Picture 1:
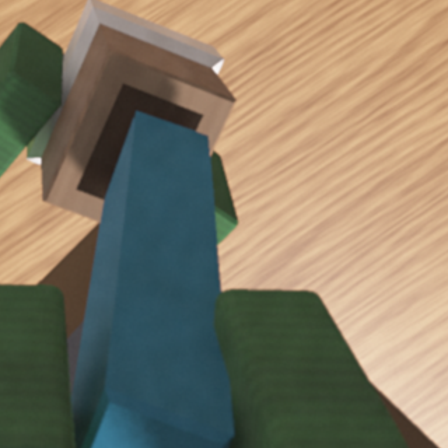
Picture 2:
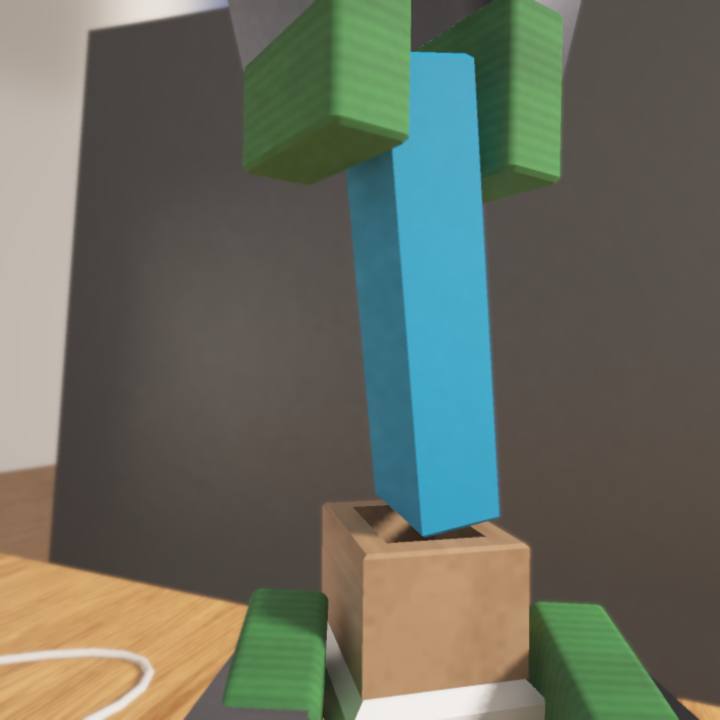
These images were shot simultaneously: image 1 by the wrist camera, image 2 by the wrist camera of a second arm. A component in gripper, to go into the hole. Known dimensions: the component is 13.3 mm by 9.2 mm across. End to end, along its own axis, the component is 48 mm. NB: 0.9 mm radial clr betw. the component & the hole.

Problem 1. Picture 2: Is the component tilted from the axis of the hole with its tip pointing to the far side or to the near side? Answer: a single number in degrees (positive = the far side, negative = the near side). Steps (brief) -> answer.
If it were straight, the component would be seen about 76° from end-on
It's seen about 66° from end-on
Its tail end leans 76 - 66 = 10° to the near side, so its tip points to the far side
So: 10
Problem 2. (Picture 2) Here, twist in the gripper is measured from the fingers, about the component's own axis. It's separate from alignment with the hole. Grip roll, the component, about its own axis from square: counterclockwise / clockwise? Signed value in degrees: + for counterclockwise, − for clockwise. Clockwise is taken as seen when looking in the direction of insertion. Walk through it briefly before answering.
Across its tip, its midline runs from x=401, y=516 to x=464, y=500
Square in the fingers, that would run from x=406, y=519 to x=458, y=498
So it's rolled about 15° clockwise
So: -15
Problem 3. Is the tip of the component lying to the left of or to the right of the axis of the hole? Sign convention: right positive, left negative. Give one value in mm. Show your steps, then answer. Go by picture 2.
Tip at x=433, y=508, hole at x=413, y=520
Gap along the axis ≈ 1.5 mm
Pushed straight in, it lands at x=433, y=520
Its miss has a component of 19.7 px right
Scale that way ≈ 8.66 px/mm
Offset = 19.7 / 8.66 = 2.3 mm
So: 2.3
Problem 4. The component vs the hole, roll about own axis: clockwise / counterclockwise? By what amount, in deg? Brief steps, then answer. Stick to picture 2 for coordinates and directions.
Across its tip, its midline runs from x=401, y=516 to x=464, y=500
Matched to the hole, that would run from x=400, y=514 to x=465, y=502
So it's rolled about 6° counterclockwise
So: Counterclockwise, 6°
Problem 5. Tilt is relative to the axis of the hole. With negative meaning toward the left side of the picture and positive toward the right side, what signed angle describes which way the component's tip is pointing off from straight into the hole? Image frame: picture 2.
+5°
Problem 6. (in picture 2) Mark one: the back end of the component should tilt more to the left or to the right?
right
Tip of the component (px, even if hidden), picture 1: x=155, y=167
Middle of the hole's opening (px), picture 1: x=139, y=152
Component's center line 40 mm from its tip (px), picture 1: x=142, y=409
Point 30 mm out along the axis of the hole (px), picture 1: x=184, y=284
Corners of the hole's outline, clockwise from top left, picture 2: x=352, y=506, x=434, y=502, x=486, y=536, x=386, y=543
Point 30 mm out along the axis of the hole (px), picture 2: x=416, y=262
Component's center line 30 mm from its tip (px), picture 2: x=414, y=246
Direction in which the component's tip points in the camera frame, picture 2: [0.09, 0.98, 0.16]
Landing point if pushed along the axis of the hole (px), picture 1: x=153, y=162
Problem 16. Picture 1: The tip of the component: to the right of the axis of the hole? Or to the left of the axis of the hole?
Right
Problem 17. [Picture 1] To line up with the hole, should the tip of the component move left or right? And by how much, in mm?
Left, 1.2 mm
